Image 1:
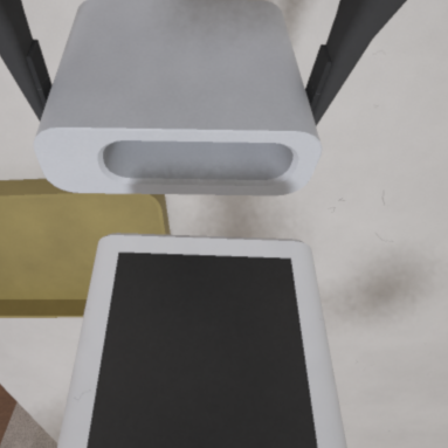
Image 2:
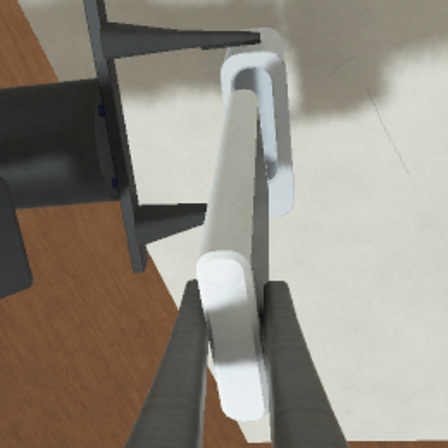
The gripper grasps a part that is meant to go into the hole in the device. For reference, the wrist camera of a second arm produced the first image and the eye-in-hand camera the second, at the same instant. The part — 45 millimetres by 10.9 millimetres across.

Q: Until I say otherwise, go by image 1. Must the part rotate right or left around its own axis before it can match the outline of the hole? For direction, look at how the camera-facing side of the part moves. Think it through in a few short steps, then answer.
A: Across its tip, its midline runs from (106, 242) to (303, 249)
Matched to the hole, that would run from (105, 240) to (302, 250)
So it's rolled about 2° left
Answer: right

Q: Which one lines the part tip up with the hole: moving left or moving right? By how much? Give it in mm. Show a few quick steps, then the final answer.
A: Tip at (203, 245), hole at (197, 164)
Gap along the axis ≈ 24.7 mm
Pushed straight in, it lands at (200, 159)
Its miss has a component of 3.2 px right
Scale that way ≈ 3.88 px/mm
Offset = 3.2 / 3.88 = 0.8 mm
Answer: left, 0.8 mm

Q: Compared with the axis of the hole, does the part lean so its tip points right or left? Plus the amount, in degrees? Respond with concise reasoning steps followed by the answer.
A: Tip at (203, 245)
30 mm back along its center line: (201, 404)
If it were straight, that would be at (208, 405)
The difference has a component of 7.2 px left
At about 5.94 px/mm, that's 7.2 / 5.94 = 1.2 mm
Its rear end leans asin(1.2 / 30) = 2° that way, so its tip points right
Answer: right, 2 degrees

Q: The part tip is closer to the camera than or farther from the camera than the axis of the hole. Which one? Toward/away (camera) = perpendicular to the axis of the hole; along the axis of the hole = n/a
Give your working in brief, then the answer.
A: Image 1: tip at (203, 245), hole at (197, 164)
Image 2: tip at (248, 146), hole at (256, 127)
Let g be the gap along the axis, d the offset away from image 1's camera, and s the offset to the right in image 1
s ≈ 0.8 mm
In image 1 it looks 17.6 mm out along the axis: 0.77 g + 0.64 d = 17.6
In image 2 it looks -2.4 mm across the axis (right is positive): 0.98 d - 0.21 s = -2.4
Solving: g = 24.8 mm, d = -2.3 mm
Answer: closer

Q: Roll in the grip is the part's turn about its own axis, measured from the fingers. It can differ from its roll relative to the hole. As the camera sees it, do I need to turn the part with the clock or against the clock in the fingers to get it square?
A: with

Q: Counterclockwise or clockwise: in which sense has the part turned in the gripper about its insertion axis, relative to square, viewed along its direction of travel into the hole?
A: Counterclockwise
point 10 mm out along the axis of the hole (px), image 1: (198, 196)
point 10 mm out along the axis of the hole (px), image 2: (255, 135)
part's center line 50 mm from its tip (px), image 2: (244, 205)
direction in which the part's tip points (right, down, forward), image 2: [0.11, -0.43, 0.90]
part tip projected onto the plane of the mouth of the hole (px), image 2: (250, 126)
